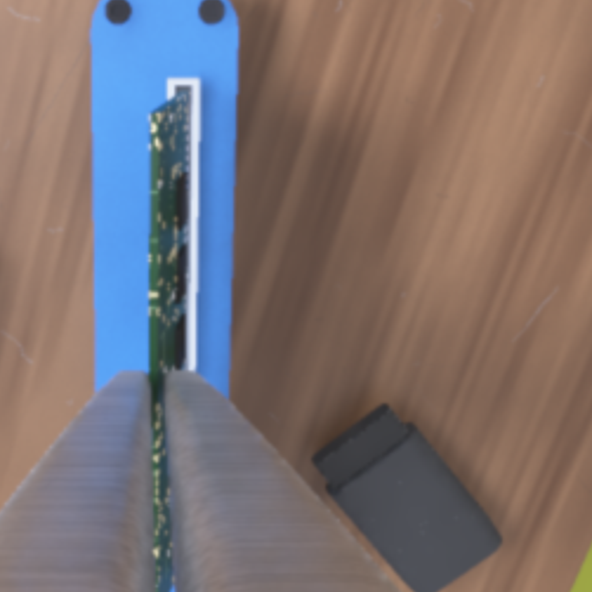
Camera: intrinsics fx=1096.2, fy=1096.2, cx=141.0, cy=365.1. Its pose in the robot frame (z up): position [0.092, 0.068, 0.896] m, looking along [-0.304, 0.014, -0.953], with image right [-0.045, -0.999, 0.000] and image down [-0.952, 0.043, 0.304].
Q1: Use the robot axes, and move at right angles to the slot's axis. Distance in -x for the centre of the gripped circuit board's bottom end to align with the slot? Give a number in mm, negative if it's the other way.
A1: 0.7

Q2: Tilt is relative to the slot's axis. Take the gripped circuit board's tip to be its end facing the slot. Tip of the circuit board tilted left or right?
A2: Right

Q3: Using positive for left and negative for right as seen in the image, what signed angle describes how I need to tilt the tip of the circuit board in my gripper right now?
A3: 9°

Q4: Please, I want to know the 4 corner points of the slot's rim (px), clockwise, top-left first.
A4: (174, 87), (193, 87), (187, 526), (170, 526)

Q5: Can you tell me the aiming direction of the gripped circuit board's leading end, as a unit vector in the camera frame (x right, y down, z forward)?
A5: [0.15, -0.31, 0.94]

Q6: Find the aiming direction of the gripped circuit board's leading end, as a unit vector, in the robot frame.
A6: [0.01, -0.15, -0.99]

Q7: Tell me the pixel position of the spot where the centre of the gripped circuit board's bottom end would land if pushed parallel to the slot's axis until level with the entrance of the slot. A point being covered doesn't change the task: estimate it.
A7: (181, 317)

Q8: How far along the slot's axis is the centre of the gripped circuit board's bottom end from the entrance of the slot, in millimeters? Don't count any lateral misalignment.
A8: 9.6 mm

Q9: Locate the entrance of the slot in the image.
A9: (181, 320)

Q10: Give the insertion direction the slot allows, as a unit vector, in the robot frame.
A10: [0.00, 0.00, -1.00]

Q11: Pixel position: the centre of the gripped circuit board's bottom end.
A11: (182, 329)
